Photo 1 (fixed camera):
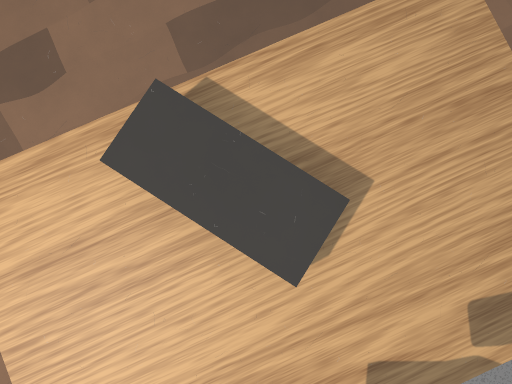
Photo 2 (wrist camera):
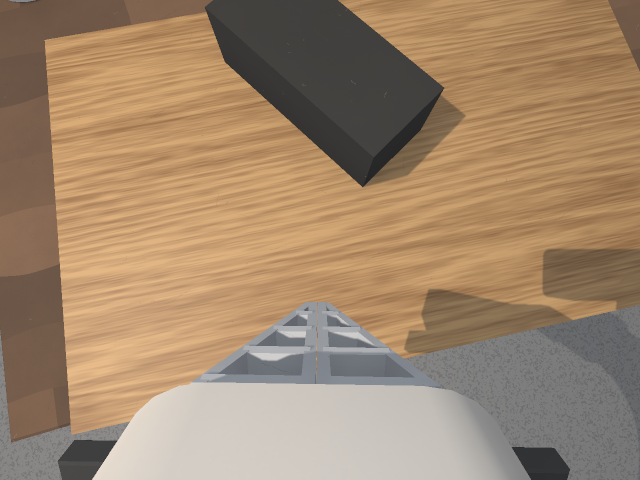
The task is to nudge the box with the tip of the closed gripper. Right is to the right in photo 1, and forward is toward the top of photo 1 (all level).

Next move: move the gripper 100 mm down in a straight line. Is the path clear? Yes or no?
Yes
